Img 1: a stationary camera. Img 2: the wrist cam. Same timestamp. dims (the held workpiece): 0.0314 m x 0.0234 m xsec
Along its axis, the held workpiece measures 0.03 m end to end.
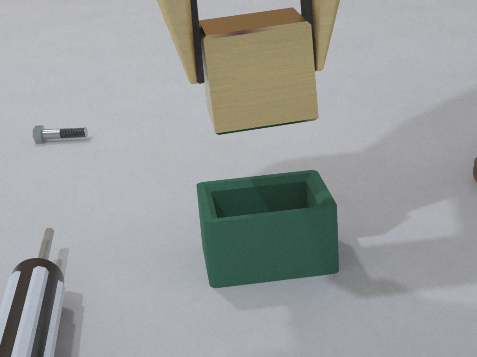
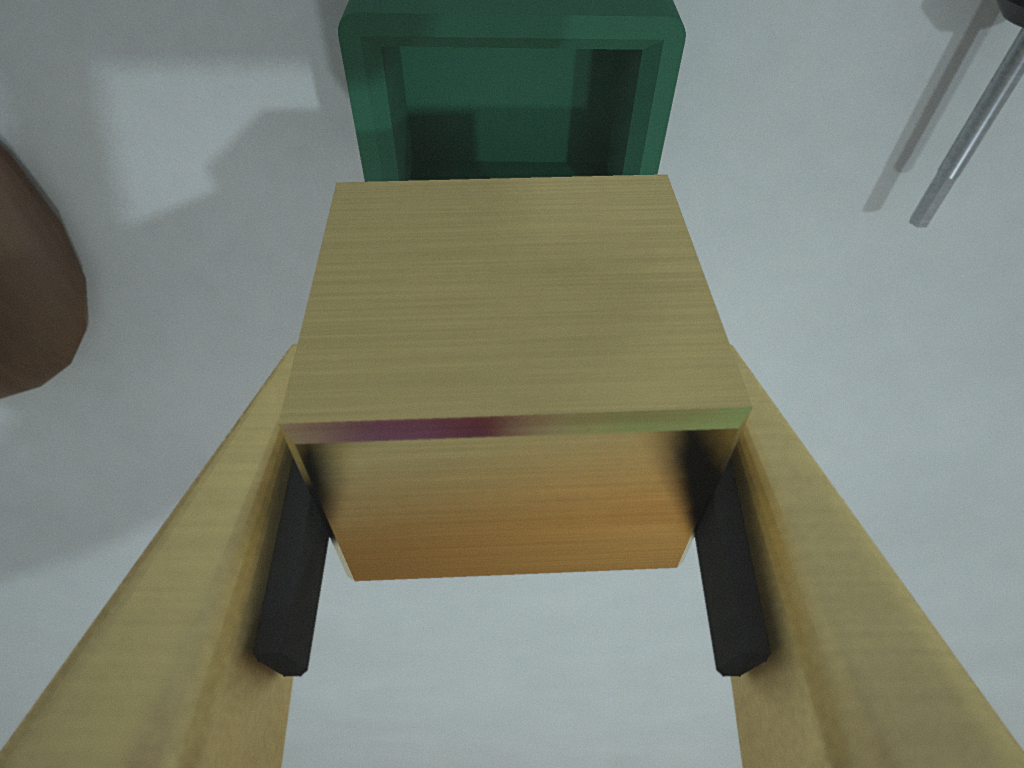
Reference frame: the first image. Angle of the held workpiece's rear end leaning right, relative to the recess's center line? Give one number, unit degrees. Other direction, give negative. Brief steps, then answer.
Leading end at (261, 116)
30 mm back along its center line: (251, 22)
If it were straight, that would be at (255, 21)
The difference has a component of 4.1 px left
At about 3.35 px/mm, that's 4.1 / 3.35 = 1.2 mm
Its rear end leans asin(1.2 / 30) = 2° that way, so its leading end points right
Answer: -2

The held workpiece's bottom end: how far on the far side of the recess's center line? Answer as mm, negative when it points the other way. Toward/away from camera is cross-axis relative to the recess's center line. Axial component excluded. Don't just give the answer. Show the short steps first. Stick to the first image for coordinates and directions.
The first image: leading end at (261, 116), recess at (263, 194)
The second image: leading end at (503, 268), recess at (510, 147)
Let g be the gap along the axis, d the offset away from the first image's camera, and s the offset to the right in the first image
s ≈ 0.9 mm
In the first image it looks 24.3 mm out along the axis: 0.92 g + 0.39 d = 24.3
In the second image it looks 12.5 mm out along the axis: 0.5 g + 0.86 d - 0.12 s = 12.5
Solving: g = 26.8 mm, d = -0.9 mm
Answer: -0.9

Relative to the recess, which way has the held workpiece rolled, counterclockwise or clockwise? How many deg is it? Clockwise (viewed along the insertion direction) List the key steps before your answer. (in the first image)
Across its leading end, its midline runs from (214, 123) to (307, 109)
Matched to the recess, that would run from (214, 123) to (307, 110)
So it's rolled about 1° counterclockwise
Answer: 1° counterclockwise

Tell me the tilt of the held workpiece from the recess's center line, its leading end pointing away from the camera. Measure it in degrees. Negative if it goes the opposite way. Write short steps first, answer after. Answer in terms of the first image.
Leading end at (261, 116)
30 mm back along its center line: (251, 22)
If it were straight, that would be at (255, 21)
The difference has a component of 0.3 px closer to the camera
At about 0.68 px/mm, that's 0.3 / 0.68 = 0.4 mm
Its rear end leans asin(0.4 / 30) = 1° that way, so its leading end points farther from the camera
Answer: 1
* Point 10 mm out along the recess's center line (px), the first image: (261, 165)
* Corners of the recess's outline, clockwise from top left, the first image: (210, 186), (305, 175), (321, 203), (217, 215)
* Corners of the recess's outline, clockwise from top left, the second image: (378, 53), (644, 56), (617, 223), (402, 221)
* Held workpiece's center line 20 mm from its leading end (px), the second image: (511, 412)
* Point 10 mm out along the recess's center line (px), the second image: (510, 189)
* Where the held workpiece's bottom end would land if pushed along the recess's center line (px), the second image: (505, 141)
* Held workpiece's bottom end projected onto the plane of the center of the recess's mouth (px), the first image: (266, 195)
